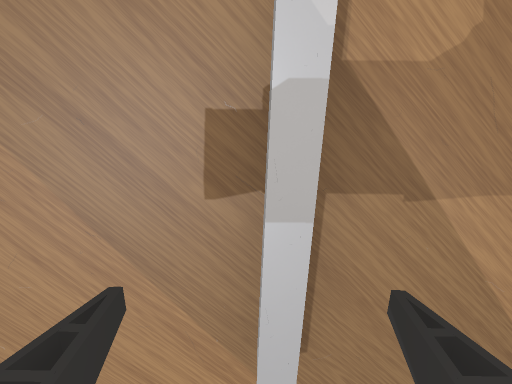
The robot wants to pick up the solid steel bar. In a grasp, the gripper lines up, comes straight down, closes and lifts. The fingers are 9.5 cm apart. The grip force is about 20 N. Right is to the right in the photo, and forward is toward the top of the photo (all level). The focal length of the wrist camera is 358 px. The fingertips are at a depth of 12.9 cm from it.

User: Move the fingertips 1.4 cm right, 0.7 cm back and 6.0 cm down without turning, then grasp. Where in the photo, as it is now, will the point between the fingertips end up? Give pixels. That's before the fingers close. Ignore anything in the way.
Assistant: [285, 235]

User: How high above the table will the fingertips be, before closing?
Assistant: 1.0 cm

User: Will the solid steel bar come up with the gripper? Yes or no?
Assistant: Yes
